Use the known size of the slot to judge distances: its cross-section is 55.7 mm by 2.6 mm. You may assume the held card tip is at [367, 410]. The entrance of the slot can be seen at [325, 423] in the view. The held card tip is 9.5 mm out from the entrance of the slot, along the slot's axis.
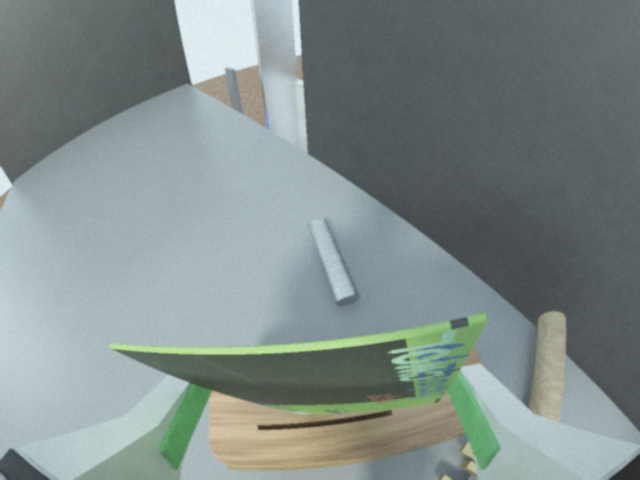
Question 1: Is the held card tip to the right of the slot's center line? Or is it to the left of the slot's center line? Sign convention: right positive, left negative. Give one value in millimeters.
16.1
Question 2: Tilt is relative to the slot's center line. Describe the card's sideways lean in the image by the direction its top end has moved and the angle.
Left, 17.2°
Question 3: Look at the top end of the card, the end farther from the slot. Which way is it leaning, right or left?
Left
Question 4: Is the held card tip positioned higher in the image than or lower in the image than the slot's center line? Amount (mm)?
3.8 mm higher
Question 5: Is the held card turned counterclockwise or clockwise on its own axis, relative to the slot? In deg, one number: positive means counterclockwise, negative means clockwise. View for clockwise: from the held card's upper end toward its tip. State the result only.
-7.2
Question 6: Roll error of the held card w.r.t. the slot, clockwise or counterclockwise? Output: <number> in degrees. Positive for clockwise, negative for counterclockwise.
7.2
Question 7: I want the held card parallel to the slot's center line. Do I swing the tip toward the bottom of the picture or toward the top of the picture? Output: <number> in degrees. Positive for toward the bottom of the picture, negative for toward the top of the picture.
1.3
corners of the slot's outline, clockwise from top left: [257, 424], [391, 409], [392, 415], [257, 430]
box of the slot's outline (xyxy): [257, 409, 392, 430]
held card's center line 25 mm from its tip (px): [352, 405]
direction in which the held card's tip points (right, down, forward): [0.33, 0.60, 0.73]
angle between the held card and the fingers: 57.4°
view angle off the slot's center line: 3.8°
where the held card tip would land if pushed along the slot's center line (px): [364, 413]
